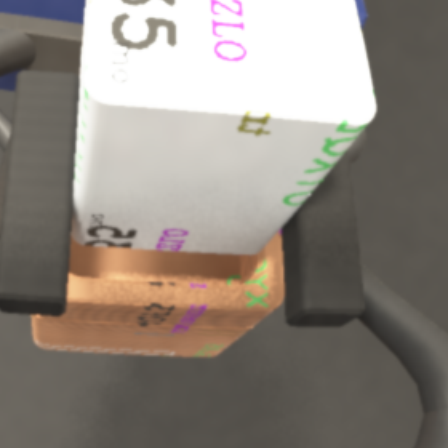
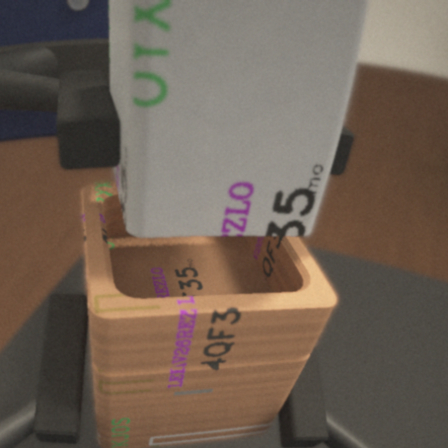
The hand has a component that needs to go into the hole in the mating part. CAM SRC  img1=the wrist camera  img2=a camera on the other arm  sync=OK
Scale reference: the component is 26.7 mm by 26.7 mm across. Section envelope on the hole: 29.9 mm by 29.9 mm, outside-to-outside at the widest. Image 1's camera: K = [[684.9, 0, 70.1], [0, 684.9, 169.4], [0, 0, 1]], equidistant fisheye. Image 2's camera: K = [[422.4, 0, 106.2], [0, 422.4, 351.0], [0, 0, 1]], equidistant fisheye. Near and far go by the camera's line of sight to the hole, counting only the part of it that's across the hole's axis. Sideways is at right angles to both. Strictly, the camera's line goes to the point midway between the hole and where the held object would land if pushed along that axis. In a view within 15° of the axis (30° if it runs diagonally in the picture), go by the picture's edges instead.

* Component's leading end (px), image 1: [169, 161]
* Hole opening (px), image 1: [160, 185]
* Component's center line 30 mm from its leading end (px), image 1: [215, 32]
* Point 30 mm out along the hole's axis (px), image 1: [200, 75]
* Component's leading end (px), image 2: [203, 188]
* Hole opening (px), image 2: [197, 230]
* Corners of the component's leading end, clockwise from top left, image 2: [109, 155], [252, 157], [315, 238], [127, 240]
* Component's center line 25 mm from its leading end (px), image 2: [220, 29]
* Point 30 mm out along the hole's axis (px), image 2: [218, 50]
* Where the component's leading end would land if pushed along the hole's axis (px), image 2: [197, 230]
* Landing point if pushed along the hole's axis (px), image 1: [160, 185]
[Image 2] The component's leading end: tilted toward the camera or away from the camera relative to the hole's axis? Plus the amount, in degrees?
0 degrees
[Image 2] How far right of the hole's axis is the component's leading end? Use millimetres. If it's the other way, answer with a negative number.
0.0
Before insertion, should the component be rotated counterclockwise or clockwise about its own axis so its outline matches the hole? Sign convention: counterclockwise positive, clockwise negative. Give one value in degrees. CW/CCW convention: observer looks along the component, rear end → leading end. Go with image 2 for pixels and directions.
0
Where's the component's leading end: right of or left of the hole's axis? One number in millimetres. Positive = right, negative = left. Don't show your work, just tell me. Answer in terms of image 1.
0.0
